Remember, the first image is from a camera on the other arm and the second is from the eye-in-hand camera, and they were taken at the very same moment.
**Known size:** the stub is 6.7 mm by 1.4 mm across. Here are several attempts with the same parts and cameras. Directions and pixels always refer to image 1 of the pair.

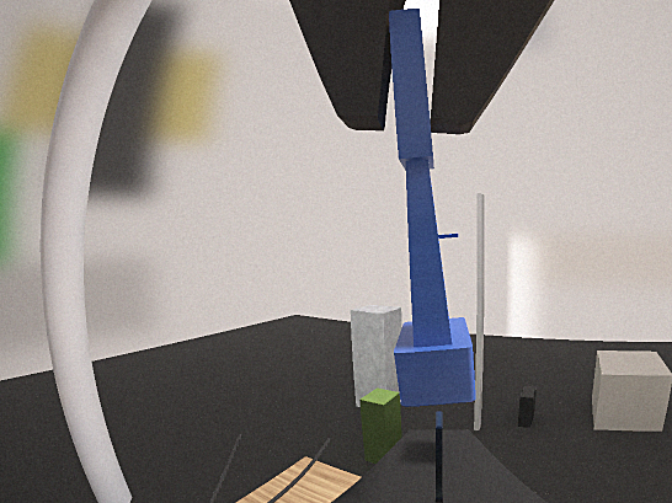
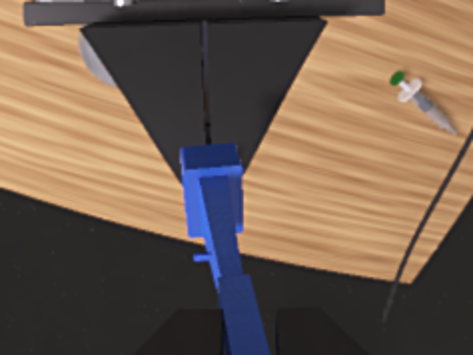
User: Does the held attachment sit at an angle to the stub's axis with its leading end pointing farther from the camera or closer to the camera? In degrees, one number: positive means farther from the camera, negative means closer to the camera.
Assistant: 0
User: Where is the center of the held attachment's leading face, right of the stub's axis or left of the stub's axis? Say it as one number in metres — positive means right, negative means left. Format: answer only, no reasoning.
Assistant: -0.0001
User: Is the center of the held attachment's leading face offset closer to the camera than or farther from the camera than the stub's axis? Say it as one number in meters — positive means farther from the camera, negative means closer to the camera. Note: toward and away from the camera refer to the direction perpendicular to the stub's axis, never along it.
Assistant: -0.0088
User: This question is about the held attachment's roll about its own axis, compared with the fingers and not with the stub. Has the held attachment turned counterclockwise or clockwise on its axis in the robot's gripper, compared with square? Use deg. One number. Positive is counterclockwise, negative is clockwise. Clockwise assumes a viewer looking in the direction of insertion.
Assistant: 0
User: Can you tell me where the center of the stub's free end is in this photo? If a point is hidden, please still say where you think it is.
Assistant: (439, 418)

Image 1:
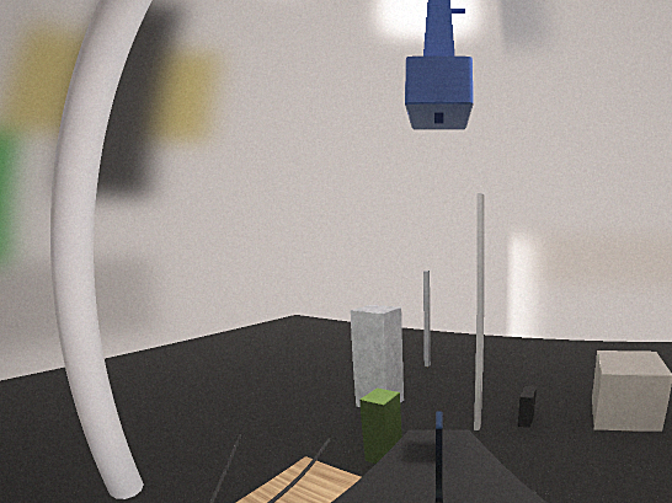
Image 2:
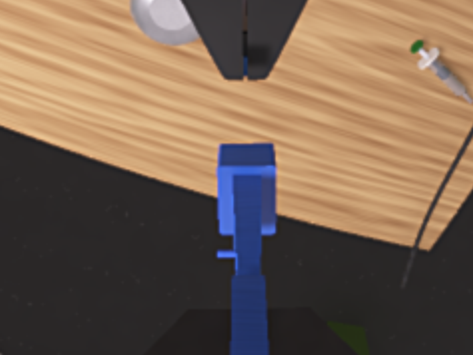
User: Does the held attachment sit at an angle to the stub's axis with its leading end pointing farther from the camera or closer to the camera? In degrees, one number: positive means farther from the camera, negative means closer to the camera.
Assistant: 0
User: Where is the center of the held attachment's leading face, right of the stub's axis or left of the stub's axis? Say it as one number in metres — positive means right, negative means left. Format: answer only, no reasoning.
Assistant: 0.0000
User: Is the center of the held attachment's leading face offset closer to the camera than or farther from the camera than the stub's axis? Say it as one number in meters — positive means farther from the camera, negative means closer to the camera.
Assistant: 0.0000
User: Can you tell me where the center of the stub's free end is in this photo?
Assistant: (439, 418)

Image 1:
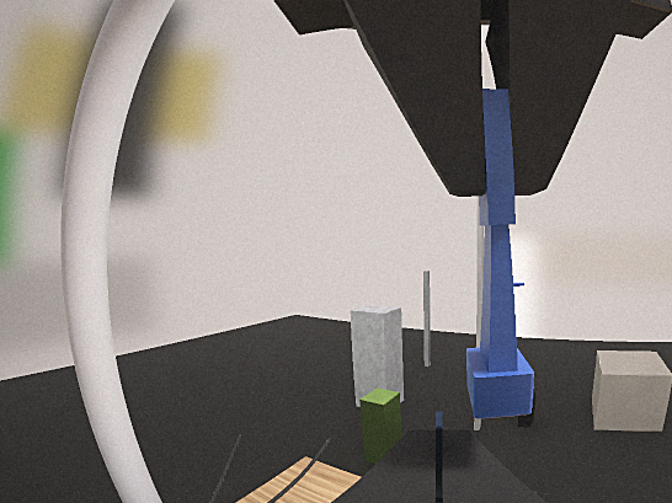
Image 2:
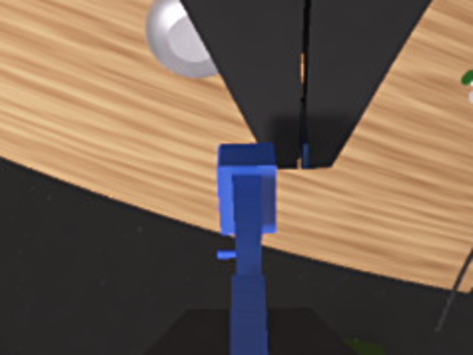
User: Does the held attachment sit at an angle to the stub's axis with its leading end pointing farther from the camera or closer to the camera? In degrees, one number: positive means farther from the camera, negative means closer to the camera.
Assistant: 0
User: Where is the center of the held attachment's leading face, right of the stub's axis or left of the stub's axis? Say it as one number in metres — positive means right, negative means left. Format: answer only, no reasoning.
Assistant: 0.0117
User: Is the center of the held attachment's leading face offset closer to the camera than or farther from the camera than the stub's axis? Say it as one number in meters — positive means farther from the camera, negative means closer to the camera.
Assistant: 0.0040
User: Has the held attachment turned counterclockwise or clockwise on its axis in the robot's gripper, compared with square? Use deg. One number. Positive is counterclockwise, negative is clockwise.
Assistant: 1
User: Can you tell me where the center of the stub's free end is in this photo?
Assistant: (439, 418)
